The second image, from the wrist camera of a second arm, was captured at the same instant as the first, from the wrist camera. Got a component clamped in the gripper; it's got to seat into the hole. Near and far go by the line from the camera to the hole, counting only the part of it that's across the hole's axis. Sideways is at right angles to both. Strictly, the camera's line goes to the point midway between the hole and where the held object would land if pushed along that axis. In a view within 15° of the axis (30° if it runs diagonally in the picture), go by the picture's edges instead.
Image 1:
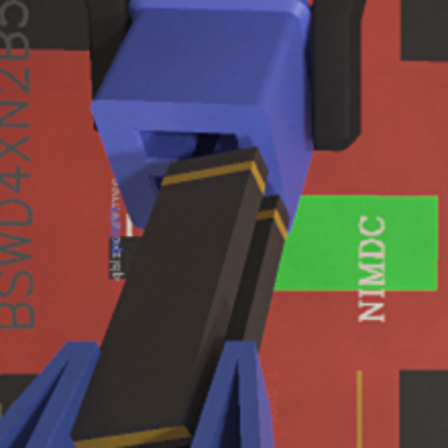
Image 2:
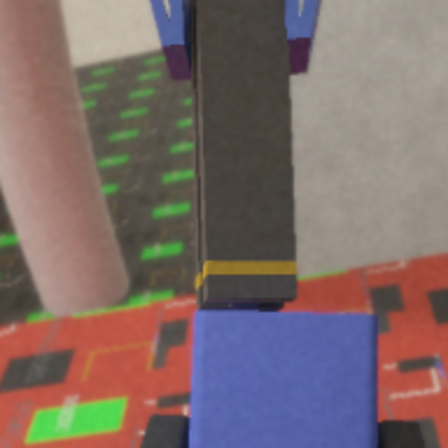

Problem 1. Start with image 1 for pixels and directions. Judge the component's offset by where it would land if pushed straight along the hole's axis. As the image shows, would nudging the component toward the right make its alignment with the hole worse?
Yes
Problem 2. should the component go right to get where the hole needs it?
no
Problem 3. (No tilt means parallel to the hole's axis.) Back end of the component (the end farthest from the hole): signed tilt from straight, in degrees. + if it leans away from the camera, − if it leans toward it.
-5°
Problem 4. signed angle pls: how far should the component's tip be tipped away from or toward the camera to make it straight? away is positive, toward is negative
-5°
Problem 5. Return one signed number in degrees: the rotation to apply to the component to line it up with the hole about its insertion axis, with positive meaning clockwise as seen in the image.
12
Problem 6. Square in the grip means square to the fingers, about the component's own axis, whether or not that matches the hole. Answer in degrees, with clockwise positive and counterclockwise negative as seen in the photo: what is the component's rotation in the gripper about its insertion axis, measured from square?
-12°
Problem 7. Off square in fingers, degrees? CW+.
-12°
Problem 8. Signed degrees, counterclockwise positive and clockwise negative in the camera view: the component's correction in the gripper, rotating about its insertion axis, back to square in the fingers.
-12°
